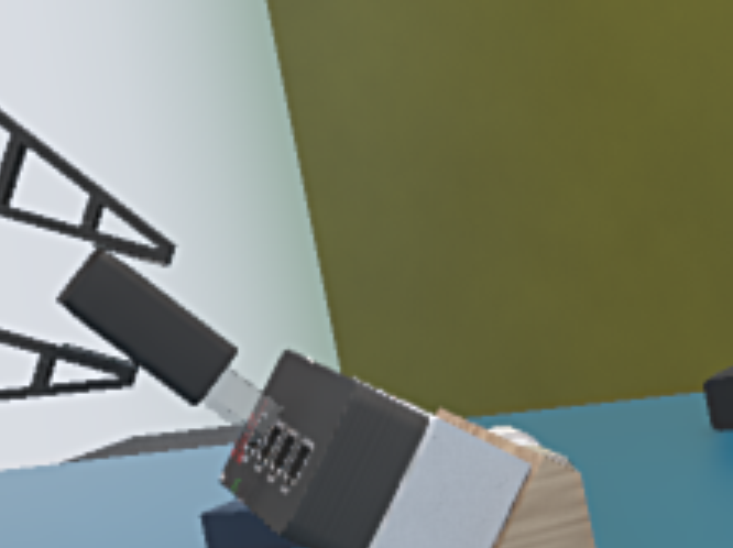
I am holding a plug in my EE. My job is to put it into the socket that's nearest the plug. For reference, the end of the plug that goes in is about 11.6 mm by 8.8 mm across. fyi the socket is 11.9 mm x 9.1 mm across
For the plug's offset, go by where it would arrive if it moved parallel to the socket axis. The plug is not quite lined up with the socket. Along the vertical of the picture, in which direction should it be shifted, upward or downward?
Downward
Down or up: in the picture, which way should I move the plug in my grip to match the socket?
down
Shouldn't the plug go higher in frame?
No
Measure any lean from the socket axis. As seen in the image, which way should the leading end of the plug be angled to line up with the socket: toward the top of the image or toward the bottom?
top
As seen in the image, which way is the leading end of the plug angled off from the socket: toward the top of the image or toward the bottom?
bottom
